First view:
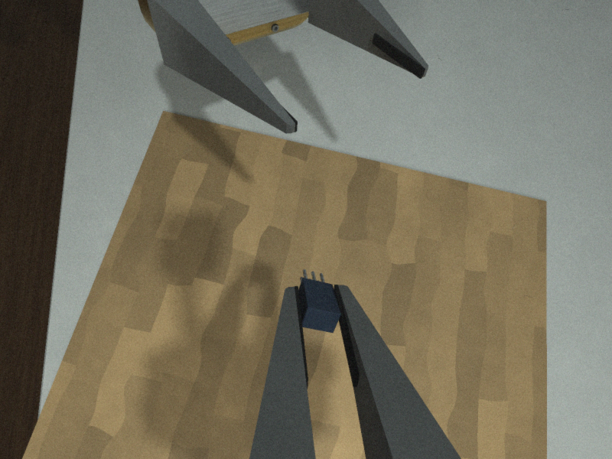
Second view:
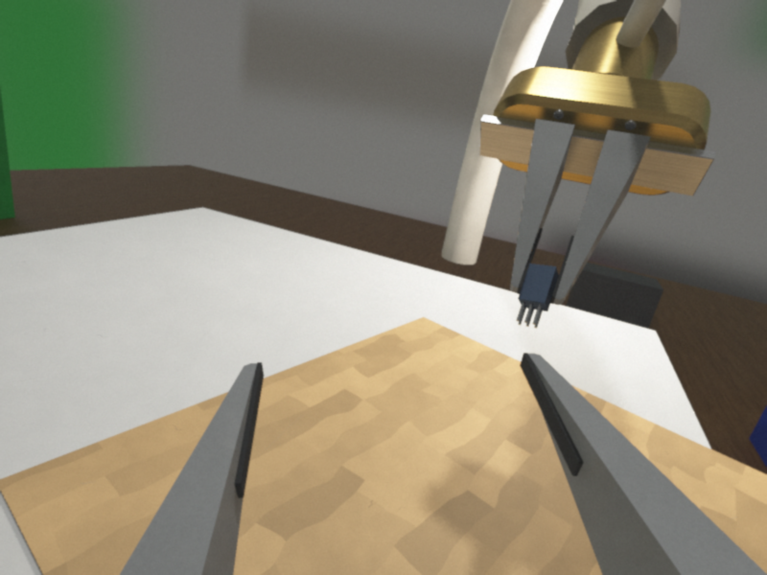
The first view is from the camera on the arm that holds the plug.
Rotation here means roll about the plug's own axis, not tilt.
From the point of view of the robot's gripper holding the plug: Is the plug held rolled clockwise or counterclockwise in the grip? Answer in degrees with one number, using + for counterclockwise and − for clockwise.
-17
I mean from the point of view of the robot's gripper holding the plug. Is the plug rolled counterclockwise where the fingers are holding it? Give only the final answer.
No
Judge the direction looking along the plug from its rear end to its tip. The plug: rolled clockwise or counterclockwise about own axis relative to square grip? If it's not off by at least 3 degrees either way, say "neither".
Clockwise
